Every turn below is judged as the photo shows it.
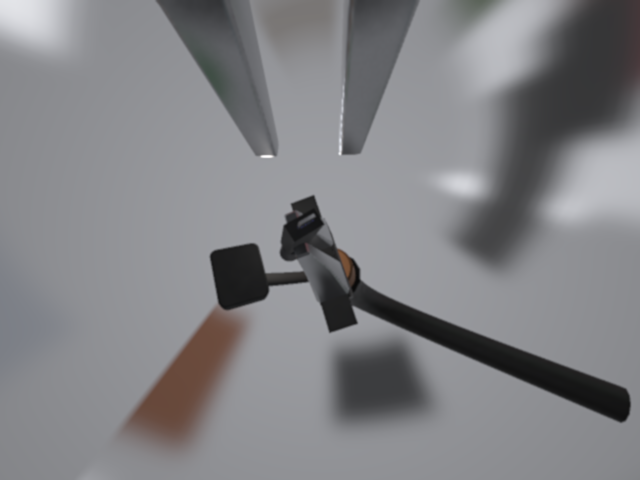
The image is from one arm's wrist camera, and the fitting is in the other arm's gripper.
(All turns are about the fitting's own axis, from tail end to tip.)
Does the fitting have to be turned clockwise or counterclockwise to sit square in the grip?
clockwise
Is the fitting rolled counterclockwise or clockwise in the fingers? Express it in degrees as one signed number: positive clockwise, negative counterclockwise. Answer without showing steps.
-18
